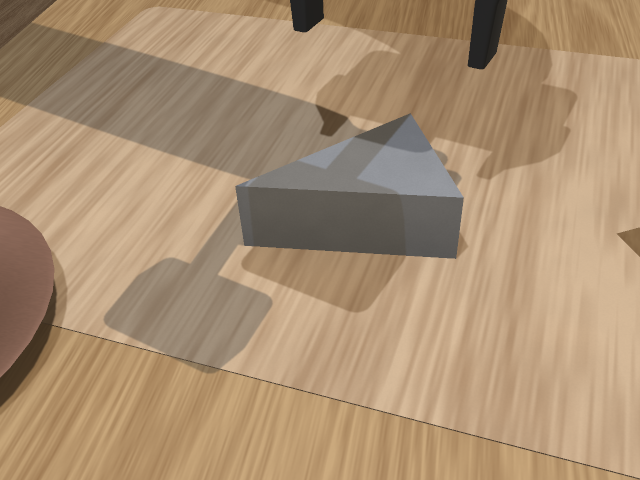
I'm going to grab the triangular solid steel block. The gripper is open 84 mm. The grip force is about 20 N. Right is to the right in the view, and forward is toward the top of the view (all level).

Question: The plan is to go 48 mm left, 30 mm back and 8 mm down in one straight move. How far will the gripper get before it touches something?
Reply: All the way
